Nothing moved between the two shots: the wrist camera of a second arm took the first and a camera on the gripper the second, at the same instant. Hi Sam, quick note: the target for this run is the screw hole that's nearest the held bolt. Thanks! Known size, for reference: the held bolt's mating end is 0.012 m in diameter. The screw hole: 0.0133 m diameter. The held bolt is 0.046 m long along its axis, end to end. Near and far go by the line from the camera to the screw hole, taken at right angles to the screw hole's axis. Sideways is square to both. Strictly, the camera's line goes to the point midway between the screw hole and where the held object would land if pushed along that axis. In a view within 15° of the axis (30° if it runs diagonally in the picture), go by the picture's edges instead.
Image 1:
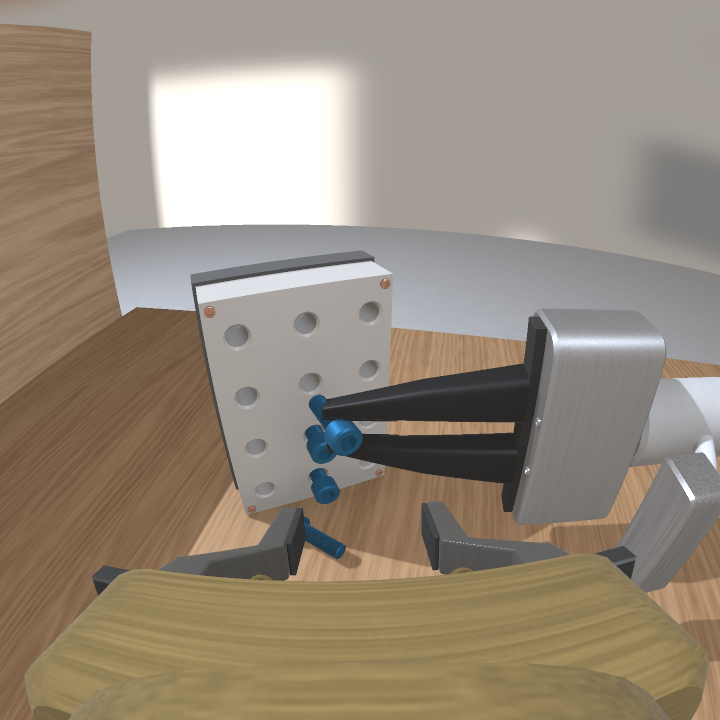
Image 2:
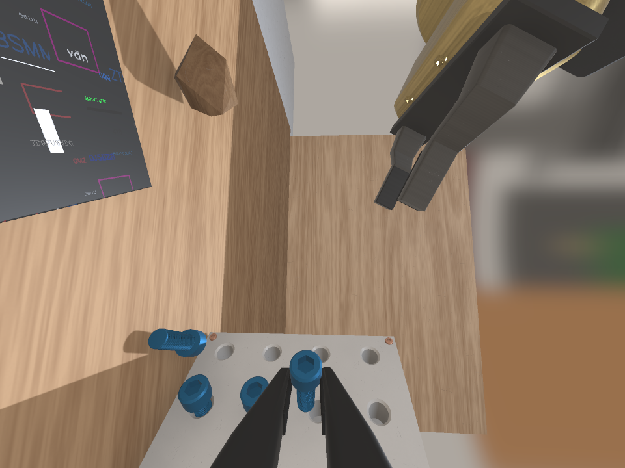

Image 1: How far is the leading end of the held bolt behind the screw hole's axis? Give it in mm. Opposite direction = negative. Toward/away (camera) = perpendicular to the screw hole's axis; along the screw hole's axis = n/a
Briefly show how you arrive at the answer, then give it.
Image 1: tip at (317, 402), screw hole at (310, 384)
Image 2: tip at (305, 402), screw hole at (318, 409)
Let g be the gap along the axis, d the offset away from image 1's camera, and s the offset to the right in image 1
s ≈ -2.5 mm
In image 1 it looks 11.9 mm out along the axis: 0.58 g + 0.81 d + 0.01 s = 11.9
In image 2 it looks -8.1 mm across the axis (right is positive): -0.96 d + 0.29 s = -8.1
Solving: g = 9.8 mm, d = 7.7 mm
Final answer: +7.7
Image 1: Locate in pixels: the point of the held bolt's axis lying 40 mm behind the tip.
(343, 437)
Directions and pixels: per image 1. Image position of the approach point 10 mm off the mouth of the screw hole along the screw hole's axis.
(315, 392)
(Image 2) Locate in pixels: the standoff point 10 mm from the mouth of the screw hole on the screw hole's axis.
(318, 401)
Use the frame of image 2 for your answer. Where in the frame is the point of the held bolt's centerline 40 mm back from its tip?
(305, 369)
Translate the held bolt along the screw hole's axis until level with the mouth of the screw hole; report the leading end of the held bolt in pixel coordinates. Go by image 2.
(306, 410)
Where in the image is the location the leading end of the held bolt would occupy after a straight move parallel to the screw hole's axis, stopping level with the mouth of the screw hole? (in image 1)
(312, 394)
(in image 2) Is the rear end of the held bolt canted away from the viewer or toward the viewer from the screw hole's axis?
Toward
